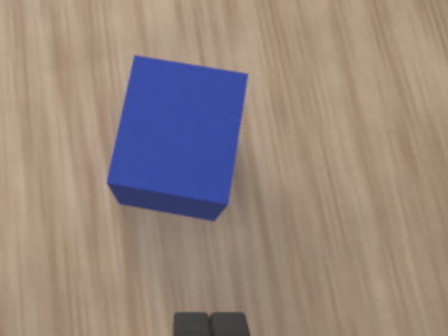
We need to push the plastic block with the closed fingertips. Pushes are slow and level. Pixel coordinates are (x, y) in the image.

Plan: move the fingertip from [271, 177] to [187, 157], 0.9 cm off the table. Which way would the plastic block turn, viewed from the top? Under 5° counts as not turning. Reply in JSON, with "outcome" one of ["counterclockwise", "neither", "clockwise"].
{"outcome": "neither"}
